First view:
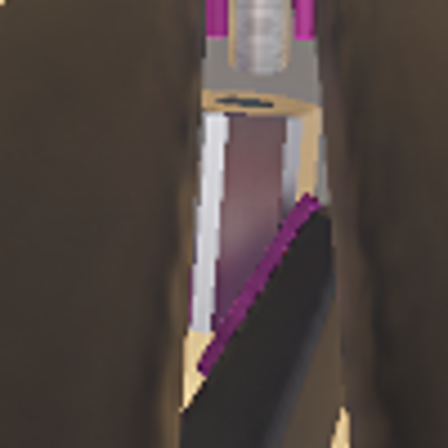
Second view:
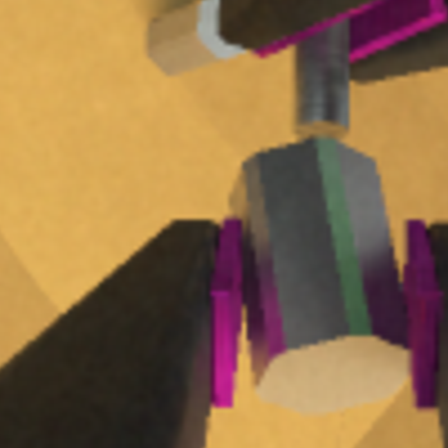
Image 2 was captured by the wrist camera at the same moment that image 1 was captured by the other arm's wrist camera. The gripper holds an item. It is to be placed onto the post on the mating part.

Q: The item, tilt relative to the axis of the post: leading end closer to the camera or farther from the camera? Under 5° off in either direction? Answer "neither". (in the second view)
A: farther

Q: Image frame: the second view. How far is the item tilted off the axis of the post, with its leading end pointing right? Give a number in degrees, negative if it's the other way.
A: -8

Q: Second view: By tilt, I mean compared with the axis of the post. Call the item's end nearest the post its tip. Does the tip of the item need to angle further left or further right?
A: Further right
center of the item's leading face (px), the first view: (245, 102)
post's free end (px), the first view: (258, 61)
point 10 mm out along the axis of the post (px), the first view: (256, 147)
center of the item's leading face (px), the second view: (303, 181)
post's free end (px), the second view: (321, 131)
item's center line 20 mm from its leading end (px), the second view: (331, 350)
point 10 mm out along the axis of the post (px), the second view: (320, 223)
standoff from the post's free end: 5.4 mm
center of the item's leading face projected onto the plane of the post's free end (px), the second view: (303, 132)
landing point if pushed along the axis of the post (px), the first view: (245, 55)
